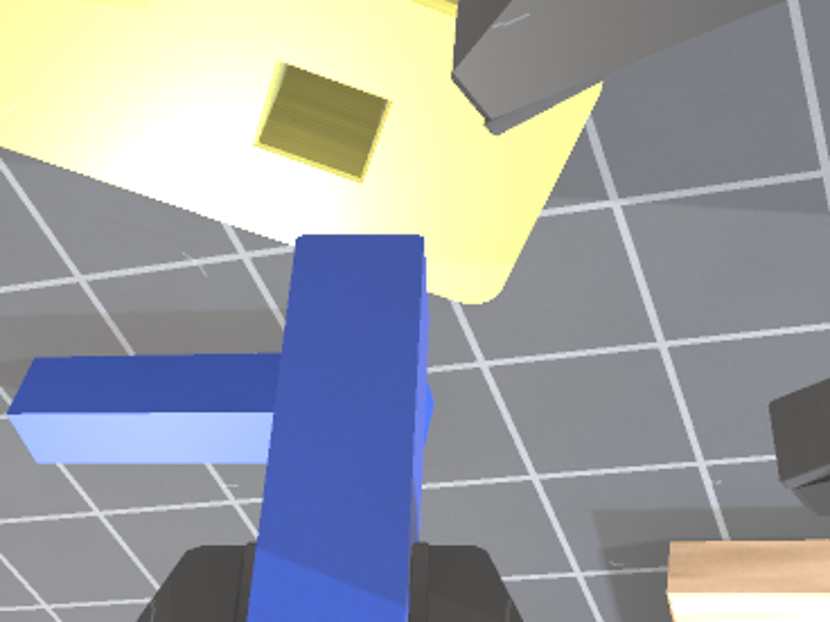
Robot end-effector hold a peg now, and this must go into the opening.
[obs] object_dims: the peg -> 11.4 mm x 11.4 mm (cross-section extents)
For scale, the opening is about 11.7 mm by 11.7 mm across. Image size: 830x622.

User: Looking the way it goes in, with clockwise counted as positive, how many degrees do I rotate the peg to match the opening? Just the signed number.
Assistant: +19
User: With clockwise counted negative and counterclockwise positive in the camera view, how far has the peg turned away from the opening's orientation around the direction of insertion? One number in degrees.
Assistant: +19°
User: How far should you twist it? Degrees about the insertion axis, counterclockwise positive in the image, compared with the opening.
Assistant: -19
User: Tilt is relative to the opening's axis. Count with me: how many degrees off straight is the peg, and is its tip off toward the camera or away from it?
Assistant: 2 degrees, toward the camera.
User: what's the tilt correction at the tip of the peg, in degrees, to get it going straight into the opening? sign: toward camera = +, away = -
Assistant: -2°
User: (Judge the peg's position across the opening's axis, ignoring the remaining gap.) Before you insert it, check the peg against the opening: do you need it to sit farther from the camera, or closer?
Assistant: Farther
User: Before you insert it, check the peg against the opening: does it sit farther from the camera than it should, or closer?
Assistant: Closer
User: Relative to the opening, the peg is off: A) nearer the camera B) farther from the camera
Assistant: A
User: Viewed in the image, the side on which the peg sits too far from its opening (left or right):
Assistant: Right
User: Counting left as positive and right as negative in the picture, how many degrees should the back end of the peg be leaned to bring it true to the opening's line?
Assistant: 9°
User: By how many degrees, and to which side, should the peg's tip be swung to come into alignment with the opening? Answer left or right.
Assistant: 9 degrees, right
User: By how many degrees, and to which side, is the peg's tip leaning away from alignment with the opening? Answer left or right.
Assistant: 9 degrees, left
